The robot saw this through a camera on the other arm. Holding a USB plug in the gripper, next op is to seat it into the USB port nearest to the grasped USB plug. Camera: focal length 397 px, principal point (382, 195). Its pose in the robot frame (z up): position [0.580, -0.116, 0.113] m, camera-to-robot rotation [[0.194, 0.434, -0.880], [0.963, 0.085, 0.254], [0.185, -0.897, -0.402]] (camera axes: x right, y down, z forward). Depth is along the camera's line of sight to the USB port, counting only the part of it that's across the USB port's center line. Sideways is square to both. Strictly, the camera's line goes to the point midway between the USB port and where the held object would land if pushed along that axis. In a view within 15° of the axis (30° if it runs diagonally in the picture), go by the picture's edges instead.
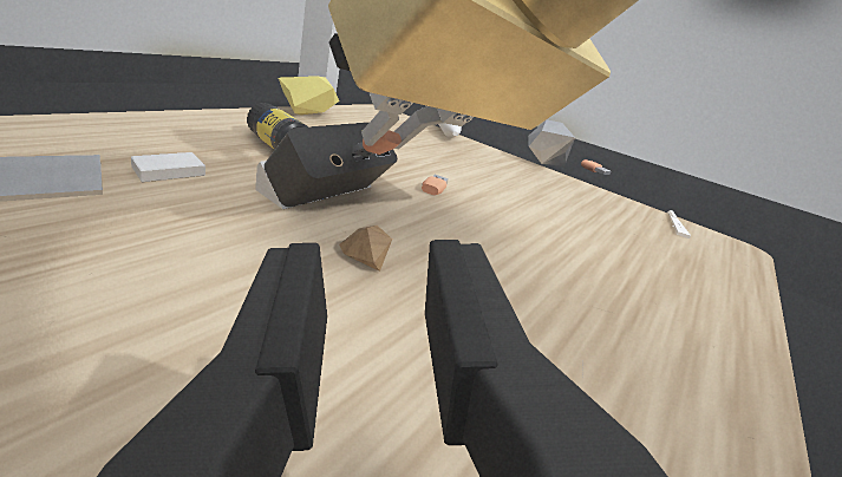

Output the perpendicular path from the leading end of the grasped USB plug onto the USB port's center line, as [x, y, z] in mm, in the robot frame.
[1.6, 1.4, -1.6]
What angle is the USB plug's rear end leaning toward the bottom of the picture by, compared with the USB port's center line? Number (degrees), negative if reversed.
15
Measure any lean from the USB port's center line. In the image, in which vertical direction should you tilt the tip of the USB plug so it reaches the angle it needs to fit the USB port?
Down
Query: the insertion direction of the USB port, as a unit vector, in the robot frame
[-0.49, -0.36, -0.80]
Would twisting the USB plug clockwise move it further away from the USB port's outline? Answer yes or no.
Yes
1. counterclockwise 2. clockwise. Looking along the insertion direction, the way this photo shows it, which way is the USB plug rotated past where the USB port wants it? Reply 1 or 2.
2
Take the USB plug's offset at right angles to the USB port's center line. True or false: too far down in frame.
False
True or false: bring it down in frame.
True
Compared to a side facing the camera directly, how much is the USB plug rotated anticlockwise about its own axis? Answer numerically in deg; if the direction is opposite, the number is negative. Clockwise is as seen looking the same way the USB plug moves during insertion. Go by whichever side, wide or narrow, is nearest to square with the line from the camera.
-30
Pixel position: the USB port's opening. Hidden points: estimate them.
(360, 156)
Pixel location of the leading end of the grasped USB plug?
(359, 151)
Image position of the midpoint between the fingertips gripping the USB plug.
(380, 140)
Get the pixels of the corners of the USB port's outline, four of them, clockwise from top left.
(351, 154), (365, 151), (369, 158), (355, 160)
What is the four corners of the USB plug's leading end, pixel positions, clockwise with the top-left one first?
(351, 146), (366, 150), (366, 157), (352, 153)
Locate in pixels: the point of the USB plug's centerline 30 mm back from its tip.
(393, 137)
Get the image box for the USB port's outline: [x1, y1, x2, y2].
[351, 151, 369, 160]
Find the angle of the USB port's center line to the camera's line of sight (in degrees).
50°
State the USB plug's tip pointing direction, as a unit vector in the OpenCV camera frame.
[-0.68, 0.20, 0.71]
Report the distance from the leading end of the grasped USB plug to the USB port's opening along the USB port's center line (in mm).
1.1 mm
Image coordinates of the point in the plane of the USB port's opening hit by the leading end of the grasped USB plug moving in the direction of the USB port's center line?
(358, 152)
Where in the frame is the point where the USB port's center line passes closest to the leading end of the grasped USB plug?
(361, 155)
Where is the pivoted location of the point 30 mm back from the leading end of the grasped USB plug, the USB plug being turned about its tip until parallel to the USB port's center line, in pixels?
(388, 123)
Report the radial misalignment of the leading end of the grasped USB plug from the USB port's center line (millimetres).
2.6 mm
